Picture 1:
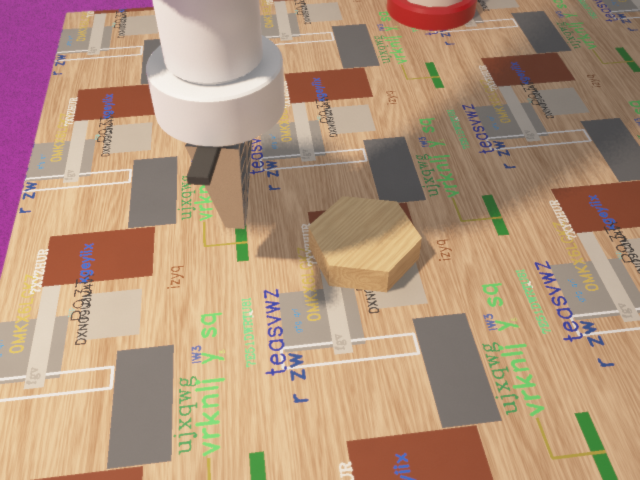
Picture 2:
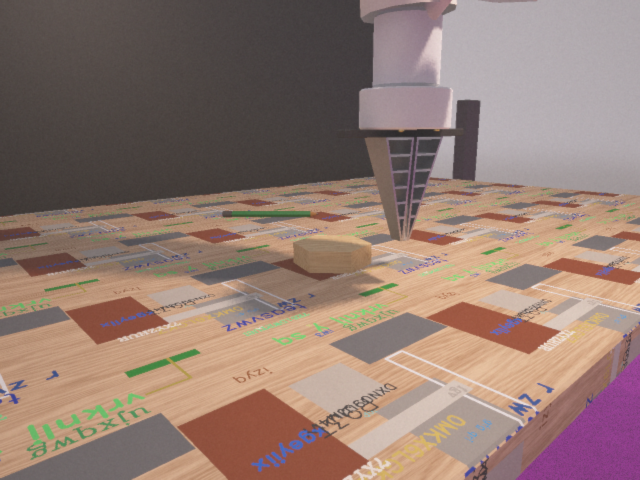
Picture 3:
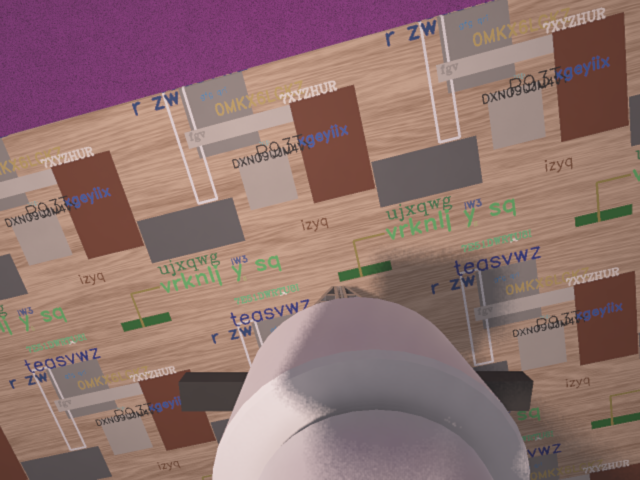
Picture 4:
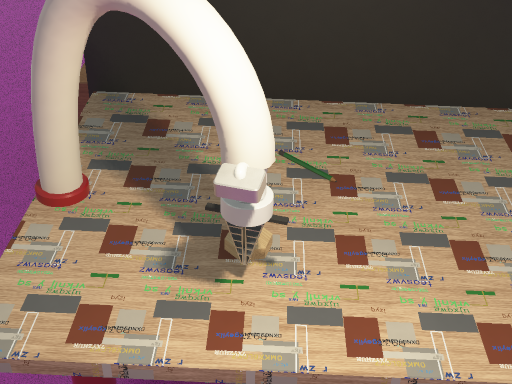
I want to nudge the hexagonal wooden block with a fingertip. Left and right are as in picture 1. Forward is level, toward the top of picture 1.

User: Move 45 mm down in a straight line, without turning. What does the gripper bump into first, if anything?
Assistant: The table
